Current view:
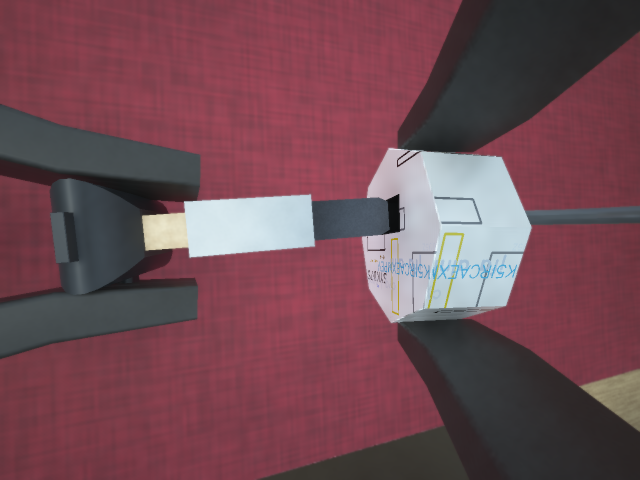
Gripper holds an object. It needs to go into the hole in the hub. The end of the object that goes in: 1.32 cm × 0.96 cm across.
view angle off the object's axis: 67°
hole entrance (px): (389, 216)

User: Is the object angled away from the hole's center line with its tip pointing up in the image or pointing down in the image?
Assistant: up

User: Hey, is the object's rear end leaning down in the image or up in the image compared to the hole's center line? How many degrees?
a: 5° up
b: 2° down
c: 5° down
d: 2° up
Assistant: c

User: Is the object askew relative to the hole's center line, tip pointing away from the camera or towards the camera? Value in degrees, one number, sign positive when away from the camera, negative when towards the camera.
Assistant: 1
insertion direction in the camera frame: [0.99, 0.01, 0.17]
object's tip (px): (380, 216)

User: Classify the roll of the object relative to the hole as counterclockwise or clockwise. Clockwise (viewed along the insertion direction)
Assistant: clockwise

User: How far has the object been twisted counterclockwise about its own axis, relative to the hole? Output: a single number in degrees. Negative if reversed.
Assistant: -5
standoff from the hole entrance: 5 mm
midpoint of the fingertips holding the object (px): (197, 238)
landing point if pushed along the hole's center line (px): (398, 216)
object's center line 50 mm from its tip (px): (191, 230)

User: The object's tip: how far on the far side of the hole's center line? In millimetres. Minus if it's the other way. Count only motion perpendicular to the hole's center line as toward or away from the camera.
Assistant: -7

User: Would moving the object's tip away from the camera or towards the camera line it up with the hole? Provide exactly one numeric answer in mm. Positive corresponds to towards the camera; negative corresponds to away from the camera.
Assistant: -7
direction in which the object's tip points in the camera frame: [0.98, -0.08, 0.17]
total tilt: 5°
